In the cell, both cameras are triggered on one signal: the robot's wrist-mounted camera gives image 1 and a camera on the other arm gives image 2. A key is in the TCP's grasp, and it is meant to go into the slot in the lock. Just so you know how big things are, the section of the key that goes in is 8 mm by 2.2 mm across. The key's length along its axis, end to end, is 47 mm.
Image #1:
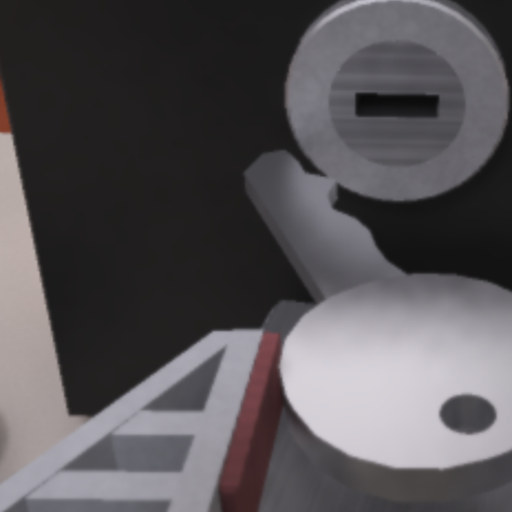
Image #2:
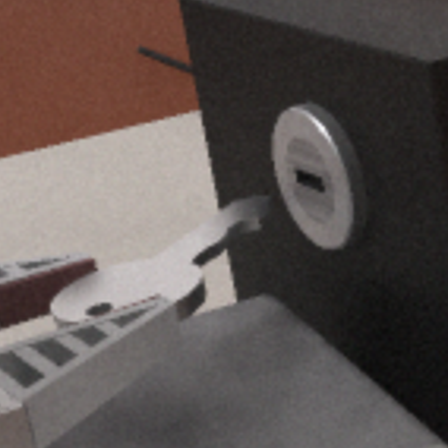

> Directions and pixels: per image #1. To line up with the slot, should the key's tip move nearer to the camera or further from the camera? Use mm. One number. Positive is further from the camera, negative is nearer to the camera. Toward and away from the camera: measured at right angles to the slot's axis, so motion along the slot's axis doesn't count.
-8.6
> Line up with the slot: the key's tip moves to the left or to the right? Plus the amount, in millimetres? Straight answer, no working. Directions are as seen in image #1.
Right, 10.9 mm
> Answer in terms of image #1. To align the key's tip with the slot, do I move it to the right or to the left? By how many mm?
Right, 10.9 mm
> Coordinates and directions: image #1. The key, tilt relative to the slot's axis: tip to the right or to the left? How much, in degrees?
Left, 26°
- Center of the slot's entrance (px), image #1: (397, 105)
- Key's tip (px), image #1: (274, 161)
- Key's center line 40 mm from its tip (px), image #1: (447, 403)
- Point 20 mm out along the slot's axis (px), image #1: (386, 197)
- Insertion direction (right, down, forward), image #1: [-0.01, -0.47, 0.88]
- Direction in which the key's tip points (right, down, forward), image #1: [-0.45, -0.47, 0.76]
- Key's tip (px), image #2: (266, 201)
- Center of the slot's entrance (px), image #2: (310, 180)
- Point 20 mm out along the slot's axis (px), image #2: (195, 217)
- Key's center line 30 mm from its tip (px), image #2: (156, 280)
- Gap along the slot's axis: 1.7 mm
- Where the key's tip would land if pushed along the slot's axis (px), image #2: (275, 198)
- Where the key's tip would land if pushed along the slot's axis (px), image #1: (276, 153)
